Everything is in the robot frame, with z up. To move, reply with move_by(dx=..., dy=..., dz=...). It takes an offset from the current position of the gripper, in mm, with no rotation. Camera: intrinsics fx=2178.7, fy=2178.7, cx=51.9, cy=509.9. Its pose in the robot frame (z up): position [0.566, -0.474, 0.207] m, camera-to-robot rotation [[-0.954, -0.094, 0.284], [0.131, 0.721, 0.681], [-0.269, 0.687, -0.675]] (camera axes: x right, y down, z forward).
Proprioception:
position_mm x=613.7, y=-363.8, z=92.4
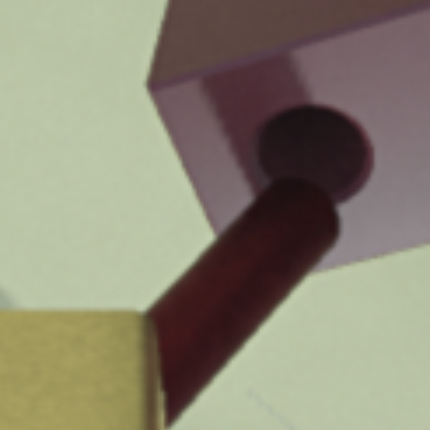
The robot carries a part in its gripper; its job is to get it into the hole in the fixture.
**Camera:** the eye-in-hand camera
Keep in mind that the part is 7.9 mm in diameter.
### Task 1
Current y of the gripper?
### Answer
-363.8 mm
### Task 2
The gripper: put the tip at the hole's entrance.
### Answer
move_by(dx=-0.9, dy=-5.1, dz=-1.8)
